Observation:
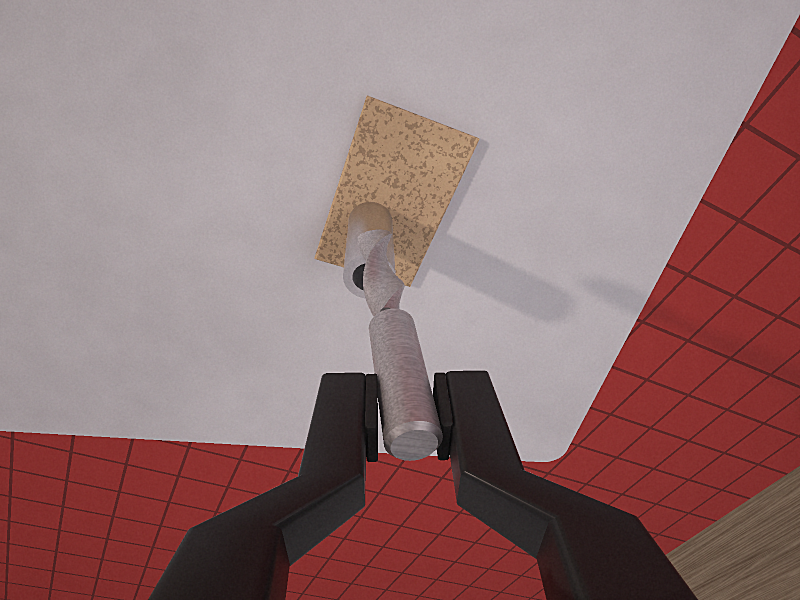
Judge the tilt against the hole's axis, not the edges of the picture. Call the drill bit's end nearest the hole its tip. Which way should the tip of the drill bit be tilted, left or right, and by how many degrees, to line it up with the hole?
Right, 5 degrees
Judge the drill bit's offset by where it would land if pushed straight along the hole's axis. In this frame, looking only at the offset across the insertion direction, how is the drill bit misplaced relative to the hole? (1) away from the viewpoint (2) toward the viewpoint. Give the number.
2
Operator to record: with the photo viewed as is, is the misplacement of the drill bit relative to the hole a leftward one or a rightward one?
Rightward
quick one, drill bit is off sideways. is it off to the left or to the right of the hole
to the right
